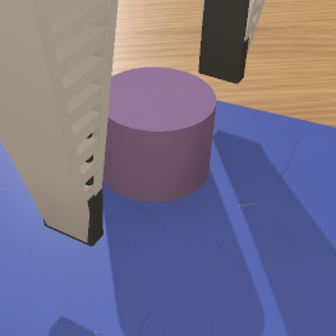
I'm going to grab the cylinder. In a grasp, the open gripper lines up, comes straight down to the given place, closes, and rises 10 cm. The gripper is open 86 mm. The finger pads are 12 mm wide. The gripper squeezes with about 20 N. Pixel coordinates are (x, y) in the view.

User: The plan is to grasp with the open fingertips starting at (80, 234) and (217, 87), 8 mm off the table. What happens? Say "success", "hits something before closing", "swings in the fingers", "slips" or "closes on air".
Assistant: success
